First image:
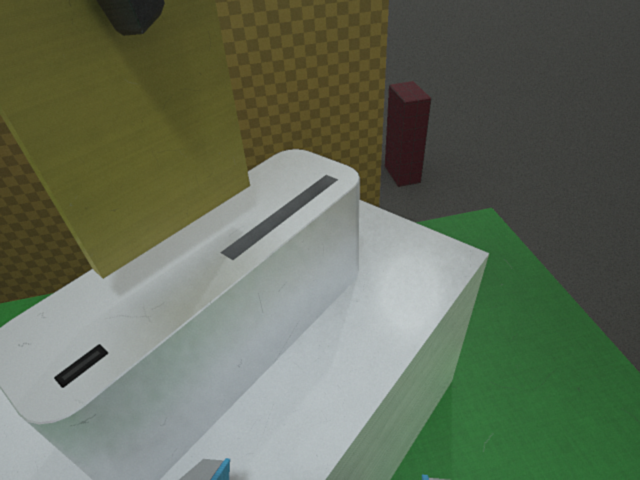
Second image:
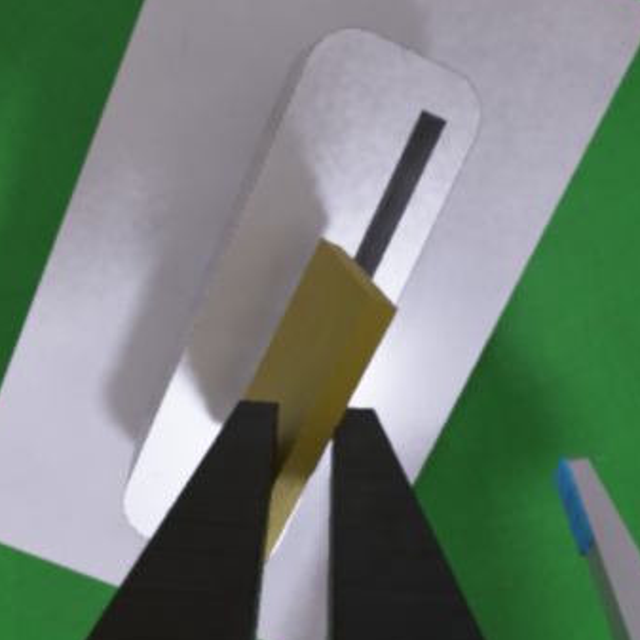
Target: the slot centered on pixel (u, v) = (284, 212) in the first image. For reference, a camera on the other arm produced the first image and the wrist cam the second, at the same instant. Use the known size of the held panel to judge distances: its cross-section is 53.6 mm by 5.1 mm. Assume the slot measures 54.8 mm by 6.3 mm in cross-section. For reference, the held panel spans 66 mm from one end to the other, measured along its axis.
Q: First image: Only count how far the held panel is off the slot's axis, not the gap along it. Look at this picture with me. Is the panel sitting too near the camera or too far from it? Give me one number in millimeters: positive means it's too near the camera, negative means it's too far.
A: +8.6 mm

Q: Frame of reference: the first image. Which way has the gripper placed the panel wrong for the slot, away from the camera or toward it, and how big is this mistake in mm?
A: Toward the camera, 8.6 mm.

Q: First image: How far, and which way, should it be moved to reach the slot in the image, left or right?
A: 33.7 mm right

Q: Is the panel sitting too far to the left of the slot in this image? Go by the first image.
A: Yes

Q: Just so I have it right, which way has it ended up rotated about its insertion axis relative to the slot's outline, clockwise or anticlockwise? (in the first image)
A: Clockwise

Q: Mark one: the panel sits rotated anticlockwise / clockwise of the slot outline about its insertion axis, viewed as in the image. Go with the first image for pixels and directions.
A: clockwise

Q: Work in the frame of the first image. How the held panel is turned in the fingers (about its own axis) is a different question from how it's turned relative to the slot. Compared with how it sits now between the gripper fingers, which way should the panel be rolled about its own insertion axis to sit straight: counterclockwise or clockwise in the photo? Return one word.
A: counterclockwise

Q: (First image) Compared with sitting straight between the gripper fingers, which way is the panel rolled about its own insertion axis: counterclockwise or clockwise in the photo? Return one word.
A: clockwise

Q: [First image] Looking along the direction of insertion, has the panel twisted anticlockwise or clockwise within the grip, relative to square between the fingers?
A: clockwise
